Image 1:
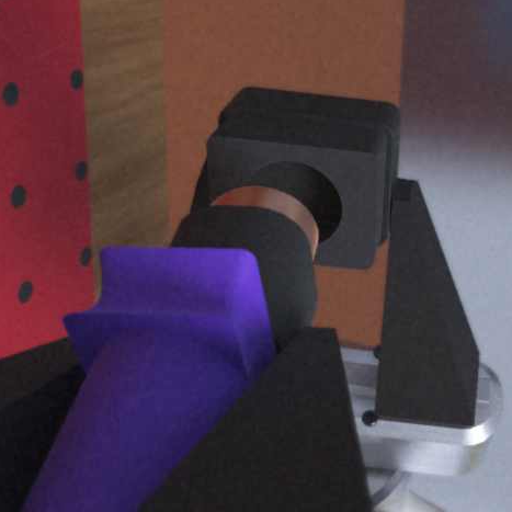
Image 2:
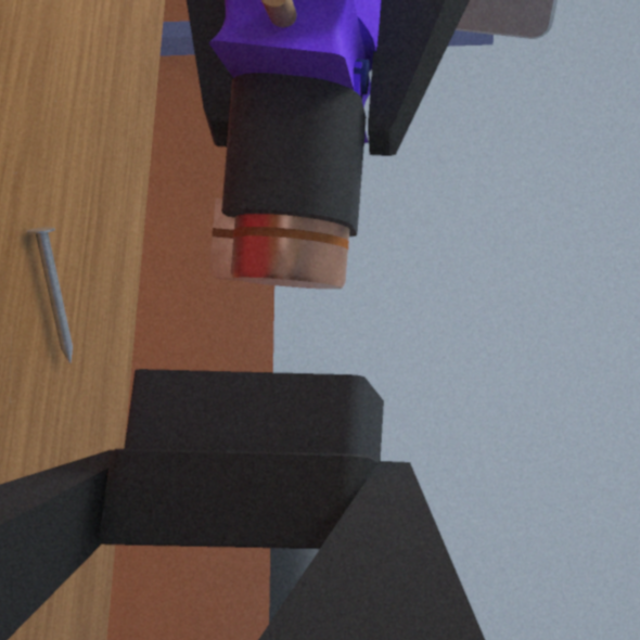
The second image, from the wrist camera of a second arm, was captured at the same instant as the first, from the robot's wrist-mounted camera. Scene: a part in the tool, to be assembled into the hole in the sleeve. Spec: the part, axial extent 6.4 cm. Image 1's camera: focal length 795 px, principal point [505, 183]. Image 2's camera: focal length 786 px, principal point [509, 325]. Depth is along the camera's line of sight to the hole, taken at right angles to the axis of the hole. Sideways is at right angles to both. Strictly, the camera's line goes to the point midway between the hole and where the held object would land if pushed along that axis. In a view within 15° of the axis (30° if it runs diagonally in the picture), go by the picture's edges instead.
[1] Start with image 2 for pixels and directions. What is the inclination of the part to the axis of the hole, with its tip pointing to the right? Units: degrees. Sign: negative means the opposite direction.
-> 1
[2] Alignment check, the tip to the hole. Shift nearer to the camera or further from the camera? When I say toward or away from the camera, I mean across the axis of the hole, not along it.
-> Nearer
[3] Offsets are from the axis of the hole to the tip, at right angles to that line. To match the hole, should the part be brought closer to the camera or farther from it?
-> Closer
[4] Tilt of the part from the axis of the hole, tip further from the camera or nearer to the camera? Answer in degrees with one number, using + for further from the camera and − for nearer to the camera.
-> 12
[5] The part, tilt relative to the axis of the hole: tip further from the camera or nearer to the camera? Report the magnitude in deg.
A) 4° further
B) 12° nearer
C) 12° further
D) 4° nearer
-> C
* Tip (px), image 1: [263, 226]
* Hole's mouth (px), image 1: [292, 205]
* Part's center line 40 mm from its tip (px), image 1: [196, 426]
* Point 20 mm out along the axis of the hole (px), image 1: [265, 259]
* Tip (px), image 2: [288, 283]
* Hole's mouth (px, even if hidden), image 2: [271, 387]
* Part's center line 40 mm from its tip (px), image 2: [306, 54]
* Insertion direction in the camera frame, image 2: [-0.02, 0.97, -0.24]
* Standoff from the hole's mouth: 19.1 mm
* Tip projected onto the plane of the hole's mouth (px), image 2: [278, 393]
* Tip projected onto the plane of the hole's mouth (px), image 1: [290, 178]
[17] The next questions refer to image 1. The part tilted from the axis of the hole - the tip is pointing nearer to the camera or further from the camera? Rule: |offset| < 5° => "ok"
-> Nearer
